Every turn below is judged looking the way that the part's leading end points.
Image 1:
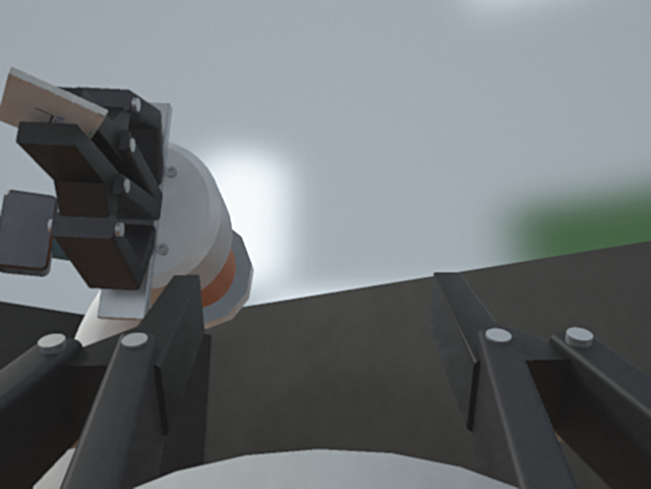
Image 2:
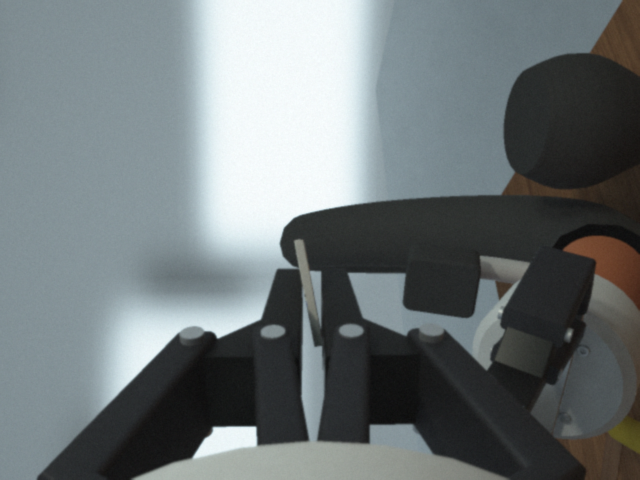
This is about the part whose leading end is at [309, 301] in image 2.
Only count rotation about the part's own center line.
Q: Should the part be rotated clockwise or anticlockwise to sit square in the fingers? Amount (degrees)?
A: clockwise, 10 degrees
